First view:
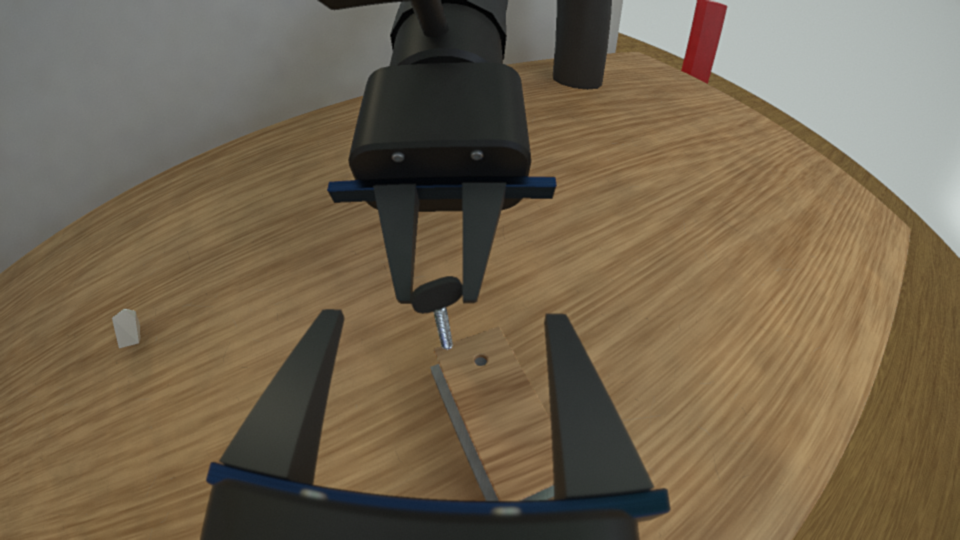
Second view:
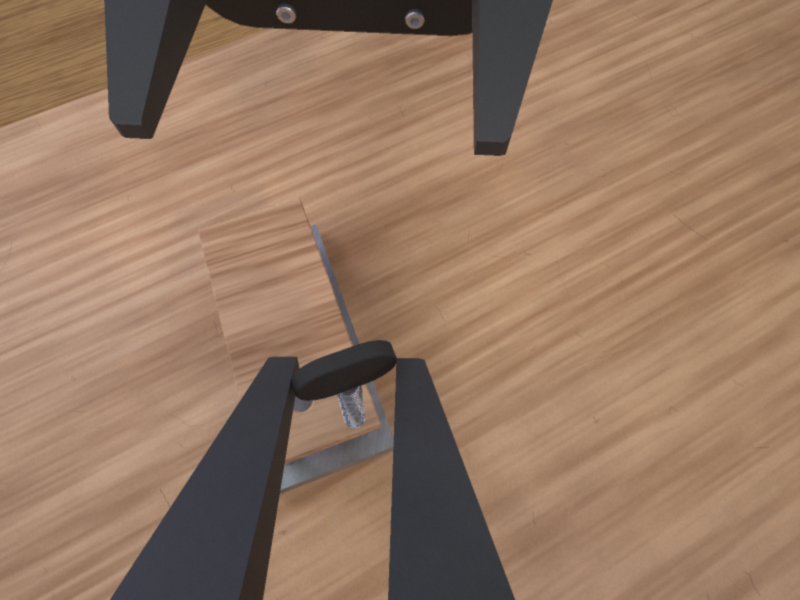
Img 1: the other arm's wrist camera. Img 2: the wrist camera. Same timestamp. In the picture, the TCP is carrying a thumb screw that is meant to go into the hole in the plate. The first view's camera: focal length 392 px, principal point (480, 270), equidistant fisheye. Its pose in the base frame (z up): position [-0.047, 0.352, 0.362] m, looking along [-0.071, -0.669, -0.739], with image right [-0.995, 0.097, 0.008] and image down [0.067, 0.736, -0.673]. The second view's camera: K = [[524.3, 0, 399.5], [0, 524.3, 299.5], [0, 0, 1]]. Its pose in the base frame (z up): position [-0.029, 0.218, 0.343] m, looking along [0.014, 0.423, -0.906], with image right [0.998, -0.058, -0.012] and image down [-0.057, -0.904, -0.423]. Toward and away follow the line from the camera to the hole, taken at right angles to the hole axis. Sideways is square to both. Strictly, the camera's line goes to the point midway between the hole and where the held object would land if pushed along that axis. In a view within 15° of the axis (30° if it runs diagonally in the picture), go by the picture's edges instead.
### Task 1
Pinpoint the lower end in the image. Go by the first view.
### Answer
(446, 344)
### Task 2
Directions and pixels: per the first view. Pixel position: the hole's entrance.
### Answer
(480, 359)
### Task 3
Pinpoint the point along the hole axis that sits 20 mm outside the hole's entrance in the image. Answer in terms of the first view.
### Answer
(481, 338)
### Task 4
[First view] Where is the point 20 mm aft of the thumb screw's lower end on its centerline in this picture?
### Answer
(442, 322)
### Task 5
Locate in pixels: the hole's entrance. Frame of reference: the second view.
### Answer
(301, 400)
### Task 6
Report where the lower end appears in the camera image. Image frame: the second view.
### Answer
(354, 418)
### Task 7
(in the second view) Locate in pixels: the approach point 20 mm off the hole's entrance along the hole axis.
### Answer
(287, 381)
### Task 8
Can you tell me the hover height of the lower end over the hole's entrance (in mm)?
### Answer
4.7
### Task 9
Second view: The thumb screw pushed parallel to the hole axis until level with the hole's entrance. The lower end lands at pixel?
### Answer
(356, 422)
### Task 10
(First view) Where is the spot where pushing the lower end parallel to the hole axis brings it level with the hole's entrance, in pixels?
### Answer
(447, 349)
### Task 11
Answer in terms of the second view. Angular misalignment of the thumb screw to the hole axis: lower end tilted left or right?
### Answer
Left
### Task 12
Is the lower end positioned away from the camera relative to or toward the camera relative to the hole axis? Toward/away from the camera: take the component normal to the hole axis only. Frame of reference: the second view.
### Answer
Toward
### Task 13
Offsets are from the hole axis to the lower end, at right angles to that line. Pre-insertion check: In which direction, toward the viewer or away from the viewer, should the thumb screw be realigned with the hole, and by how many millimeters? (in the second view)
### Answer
Away from the viewer, 14.2 mm
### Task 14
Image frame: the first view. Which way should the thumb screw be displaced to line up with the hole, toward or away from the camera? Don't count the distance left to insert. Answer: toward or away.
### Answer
toward
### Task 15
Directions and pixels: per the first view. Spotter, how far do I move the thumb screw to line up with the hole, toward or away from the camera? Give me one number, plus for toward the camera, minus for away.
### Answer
+6.8 mm
